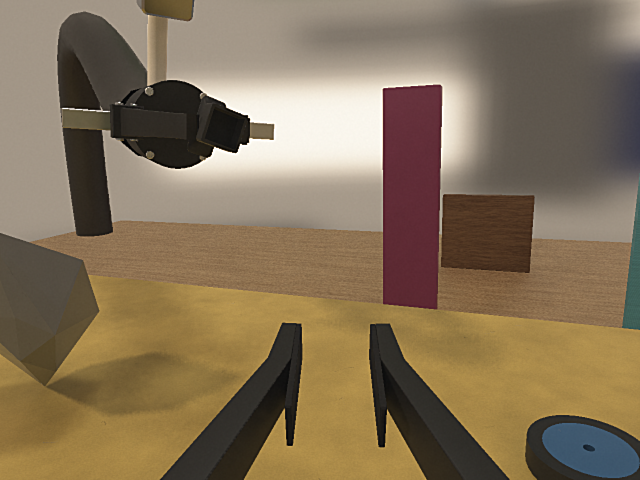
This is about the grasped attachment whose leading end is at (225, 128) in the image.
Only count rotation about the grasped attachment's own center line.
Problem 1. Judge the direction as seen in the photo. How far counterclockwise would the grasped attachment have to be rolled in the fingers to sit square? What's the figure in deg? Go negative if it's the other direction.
17.0
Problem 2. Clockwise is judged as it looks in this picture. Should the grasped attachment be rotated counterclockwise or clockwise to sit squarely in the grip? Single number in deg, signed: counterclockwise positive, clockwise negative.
17.0
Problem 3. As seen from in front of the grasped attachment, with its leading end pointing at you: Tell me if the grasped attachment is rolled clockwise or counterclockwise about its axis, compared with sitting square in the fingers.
Clockwise
